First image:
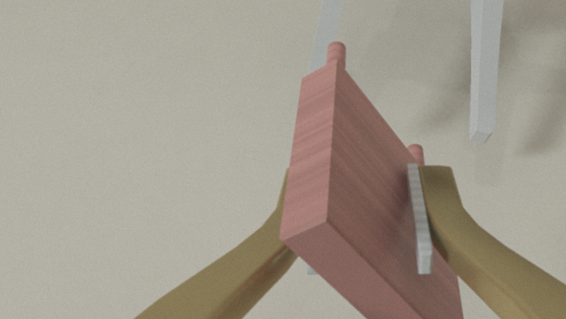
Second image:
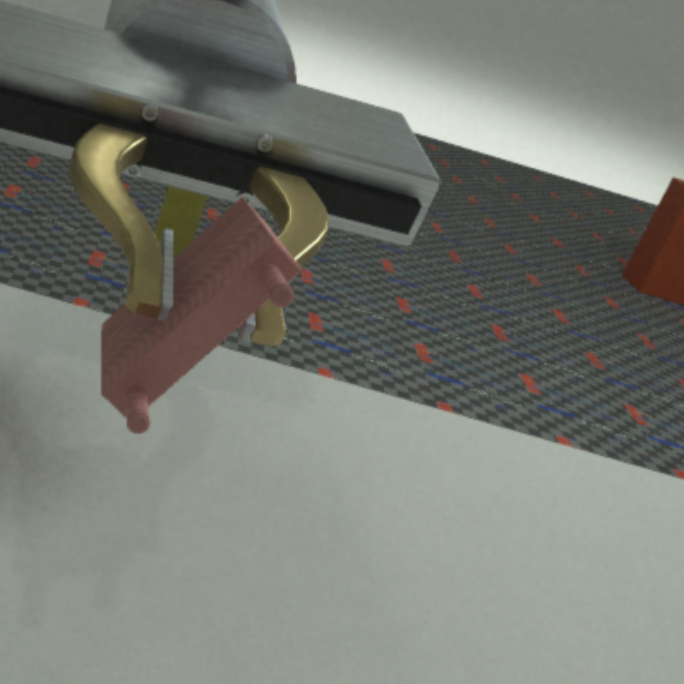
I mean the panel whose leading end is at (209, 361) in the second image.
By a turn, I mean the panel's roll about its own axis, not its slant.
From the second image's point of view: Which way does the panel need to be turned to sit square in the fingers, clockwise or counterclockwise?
Counterclockwise

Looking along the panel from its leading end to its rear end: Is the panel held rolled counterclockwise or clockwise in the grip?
Clockwise
